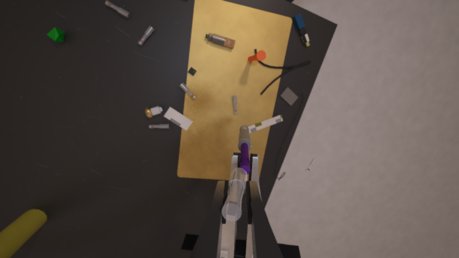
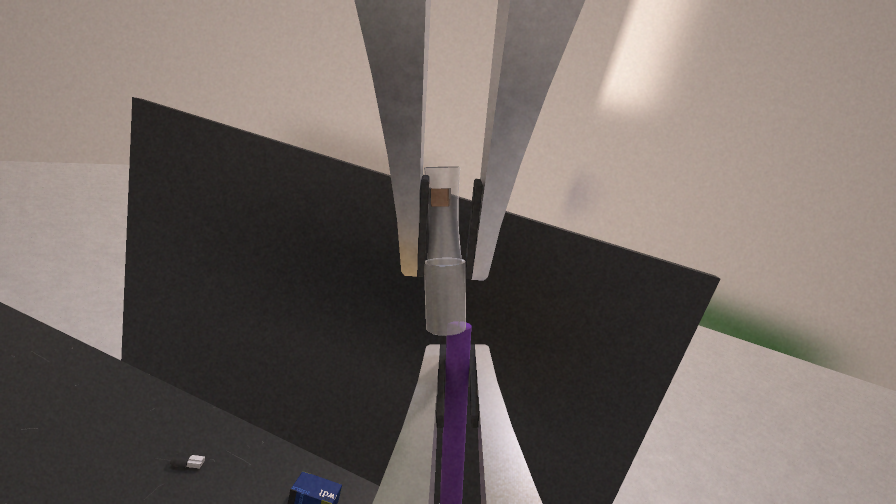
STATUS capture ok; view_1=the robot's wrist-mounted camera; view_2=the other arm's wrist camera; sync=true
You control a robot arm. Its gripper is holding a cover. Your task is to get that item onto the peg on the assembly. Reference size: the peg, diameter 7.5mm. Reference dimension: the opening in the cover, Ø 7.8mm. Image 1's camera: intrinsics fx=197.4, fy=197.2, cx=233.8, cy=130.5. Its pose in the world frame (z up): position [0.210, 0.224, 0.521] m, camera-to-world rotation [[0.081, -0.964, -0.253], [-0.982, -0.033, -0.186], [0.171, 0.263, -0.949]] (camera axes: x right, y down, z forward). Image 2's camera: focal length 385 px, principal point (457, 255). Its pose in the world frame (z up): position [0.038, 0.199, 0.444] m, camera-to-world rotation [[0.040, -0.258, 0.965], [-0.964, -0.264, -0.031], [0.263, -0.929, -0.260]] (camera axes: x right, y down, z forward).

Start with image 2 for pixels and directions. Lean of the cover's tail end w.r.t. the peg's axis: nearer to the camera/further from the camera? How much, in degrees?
0 degrees
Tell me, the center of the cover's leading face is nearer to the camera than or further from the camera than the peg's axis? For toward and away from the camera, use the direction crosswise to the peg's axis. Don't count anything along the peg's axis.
Nearer
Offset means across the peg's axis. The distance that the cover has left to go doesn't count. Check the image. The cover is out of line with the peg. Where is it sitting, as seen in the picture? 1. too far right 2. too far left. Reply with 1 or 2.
2
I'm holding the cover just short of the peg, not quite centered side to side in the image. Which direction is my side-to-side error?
Leftward.
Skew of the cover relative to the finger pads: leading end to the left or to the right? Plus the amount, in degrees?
Right, 5 degrees
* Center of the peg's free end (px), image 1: (245, 170)
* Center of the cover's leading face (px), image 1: (239, 175)
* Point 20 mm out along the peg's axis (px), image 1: (245, 182)
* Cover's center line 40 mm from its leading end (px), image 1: (233, 205)
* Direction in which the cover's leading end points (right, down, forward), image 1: [0.11, -0.18, 0.98]
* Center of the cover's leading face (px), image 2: (446, 328)
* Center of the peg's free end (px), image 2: (459, 325)
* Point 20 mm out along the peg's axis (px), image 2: (462, 262)
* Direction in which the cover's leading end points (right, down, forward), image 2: [0.02, 0.98, 0.19]
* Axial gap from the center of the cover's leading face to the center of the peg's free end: 0 mm
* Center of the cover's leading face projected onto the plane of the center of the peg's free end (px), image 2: (446, 329)
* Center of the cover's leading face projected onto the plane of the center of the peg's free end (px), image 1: (239, 174)
